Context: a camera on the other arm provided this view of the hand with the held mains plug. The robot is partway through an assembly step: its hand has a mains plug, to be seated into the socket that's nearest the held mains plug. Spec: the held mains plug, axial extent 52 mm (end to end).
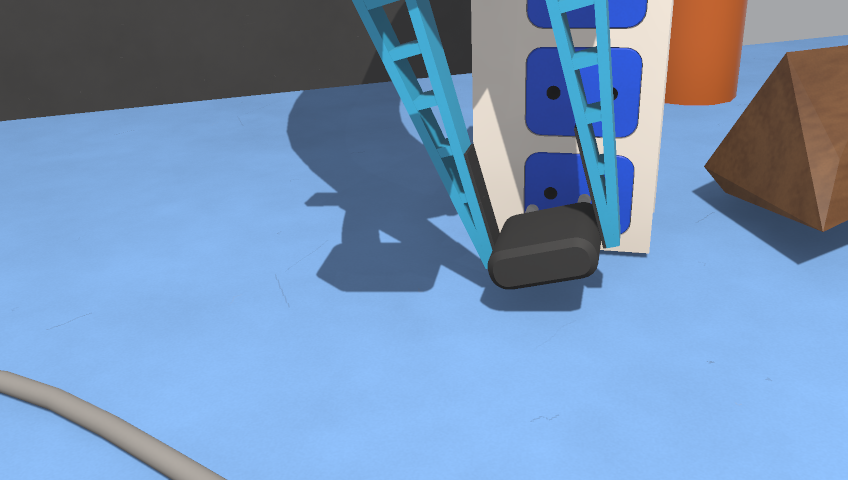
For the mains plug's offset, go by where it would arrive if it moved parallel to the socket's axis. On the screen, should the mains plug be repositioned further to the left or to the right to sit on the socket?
It should be repositioned further to the right.

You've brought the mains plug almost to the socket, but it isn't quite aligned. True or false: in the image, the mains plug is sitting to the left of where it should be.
True

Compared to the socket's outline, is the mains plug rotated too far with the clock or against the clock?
against

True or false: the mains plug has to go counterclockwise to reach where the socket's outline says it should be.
False.

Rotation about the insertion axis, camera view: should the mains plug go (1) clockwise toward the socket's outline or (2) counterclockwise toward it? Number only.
1

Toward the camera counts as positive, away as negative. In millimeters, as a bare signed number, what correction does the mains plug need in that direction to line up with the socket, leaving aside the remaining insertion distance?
4.1
